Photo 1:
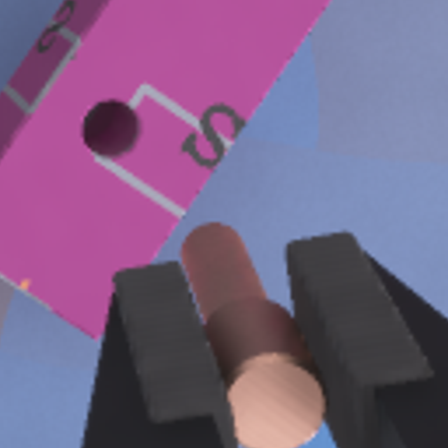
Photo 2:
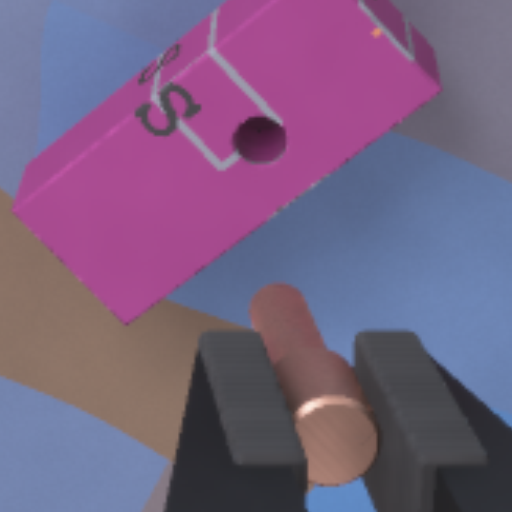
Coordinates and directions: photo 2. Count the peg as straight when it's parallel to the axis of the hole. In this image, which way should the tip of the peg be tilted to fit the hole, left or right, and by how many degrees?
Right, 10 degrees
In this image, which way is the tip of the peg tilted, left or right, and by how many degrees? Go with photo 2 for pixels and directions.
Left, 10 degrees
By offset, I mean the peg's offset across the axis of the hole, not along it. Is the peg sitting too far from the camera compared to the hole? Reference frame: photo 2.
No
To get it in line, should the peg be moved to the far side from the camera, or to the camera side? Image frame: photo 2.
To the far side from the camera, 1.6 mm.
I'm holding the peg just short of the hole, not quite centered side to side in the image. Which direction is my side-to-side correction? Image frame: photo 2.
Leftward.
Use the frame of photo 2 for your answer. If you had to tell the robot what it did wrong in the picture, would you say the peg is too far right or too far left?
I'd say it's too far right.
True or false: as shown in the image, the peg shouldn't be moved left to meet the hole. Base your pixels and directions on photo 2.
False
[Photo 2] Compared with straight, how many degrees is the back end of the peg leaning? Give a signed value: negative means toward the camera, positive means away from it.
-7°
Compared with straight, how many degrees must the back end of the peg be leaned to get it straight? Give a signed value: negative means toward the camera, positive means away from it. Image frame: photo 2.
+7°
